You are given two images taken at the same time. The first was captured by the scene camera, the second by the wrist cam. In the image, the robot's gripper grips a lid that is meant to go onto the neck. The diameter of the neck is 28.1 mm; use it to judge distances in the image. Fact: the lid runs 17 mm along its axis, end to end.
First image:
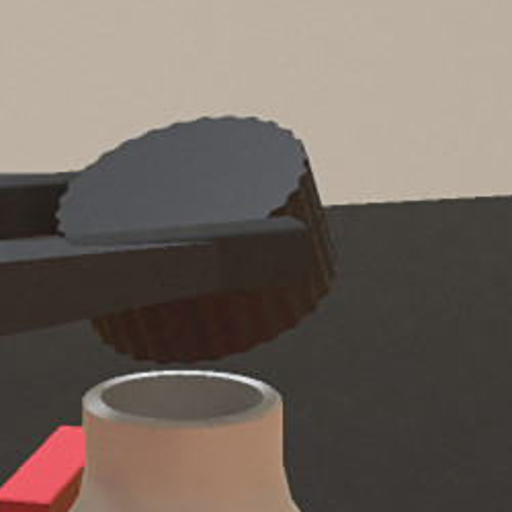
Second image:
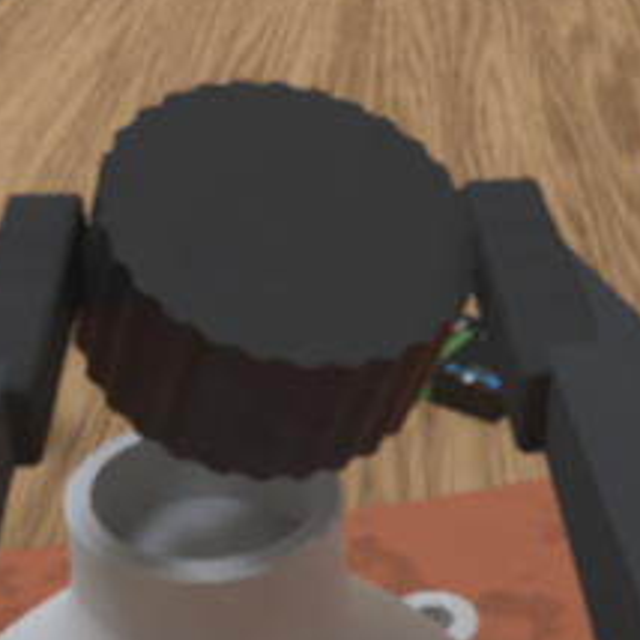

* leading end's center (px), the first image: (212, 287)
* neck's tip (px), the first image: (181, 396)
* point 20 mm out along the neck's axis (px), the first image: (178, 258)
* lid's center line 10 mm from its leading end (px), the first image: (193, 228)
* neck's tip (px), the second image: (204, 489)
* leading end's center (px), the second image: (251, 330)
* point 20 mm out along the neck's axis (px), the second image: (195, 319)
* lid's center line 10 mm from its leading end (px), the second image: (274, 263)
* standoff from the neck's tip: 16.8 mm
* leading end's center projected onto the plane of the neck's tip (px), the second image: (255, 470)
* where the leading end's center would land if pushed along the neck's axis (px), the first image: (214, 403)

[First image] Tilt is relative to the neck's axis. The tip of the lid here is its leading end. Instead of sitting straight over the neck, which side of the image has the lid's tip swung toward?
Right

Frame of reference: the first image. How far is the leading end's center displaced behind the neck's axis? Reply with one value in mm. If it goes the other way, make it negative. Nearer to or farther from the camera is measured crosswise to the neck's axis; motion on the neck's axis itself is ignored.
-3.9

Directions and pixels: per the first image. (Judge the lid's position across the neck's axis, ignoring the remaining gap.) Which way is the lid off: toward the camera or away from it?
Toward the camera, 3.9 mm.

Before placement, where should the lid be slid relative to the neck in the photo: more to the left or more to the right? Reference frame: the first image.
It should be slid more to the left.

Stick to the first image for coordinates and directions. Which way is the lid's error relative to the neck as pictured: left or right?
Right

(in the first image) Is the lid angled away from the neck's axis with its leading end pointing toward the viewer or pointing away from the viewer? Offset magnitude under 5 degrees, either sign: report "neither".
away

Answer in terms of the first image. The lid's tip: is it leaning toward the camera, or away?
away
